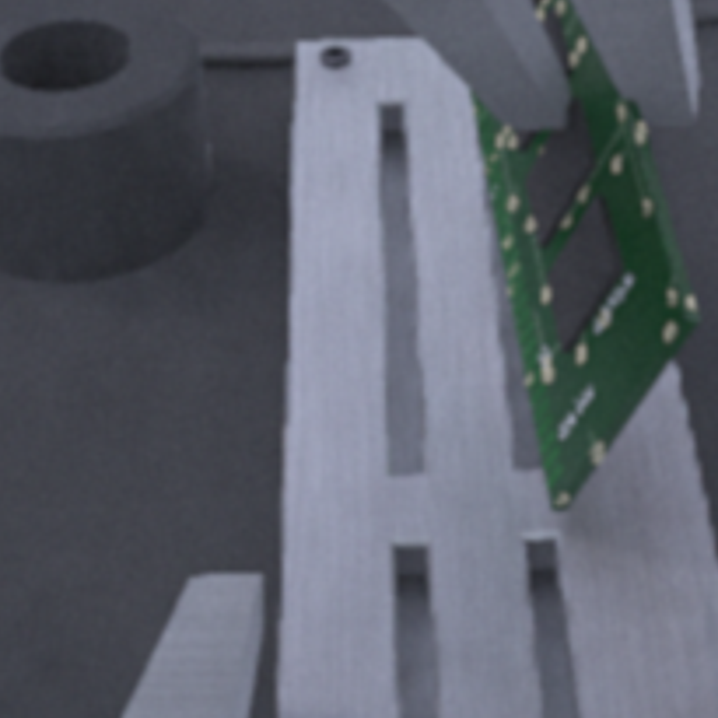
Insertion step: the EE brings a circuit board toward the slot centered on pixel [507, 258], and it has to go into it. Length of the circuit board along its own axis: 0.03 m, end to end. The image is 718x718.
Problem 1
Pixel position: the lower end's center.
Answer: [506, 258]
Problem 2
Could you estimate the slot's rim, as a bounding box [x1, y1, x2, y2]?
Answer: [475, 96, 547, 467]
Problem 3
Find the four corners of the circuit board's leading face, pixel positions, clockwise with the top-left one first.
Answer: [461, 59], [473, 62], [562, 502], [547, 501]
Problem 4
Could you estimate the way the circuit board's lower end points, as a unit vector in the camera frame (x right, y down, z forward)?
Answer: [-0.38, 0.69, 0.61]
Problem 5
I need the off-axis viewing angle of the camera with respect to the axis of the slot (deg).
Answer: 51.6
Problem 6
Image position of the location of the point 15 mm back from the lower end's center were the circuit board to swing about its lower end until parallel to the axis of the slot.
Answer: [508, 146]
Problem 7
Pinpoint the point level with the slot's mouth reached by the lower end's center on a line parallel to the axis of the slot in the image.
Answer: [506, 313]
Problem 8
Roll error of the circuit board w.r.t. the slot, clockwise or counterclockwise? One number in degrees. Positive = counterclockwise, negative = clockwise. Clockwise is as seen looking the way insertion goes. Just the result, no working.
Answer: 6.4
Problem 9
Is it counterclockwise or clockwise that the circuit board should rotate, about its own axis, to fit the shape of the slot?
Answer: Clockwise
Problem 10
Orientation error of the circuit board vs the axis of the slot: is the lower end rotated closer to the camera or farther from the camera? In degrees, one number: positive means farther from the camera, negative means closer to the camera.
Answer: 6.8
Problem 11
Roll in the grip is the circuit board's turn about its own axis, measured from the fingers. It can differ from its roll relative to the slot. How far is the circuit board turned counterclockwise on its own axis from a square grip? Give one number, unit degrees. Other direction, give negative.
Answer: 22.9
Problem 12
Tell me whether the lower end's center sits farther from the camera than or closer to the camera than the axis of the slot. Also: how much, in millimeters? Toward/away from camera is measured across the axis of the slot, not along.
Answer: 9.8 mm closer
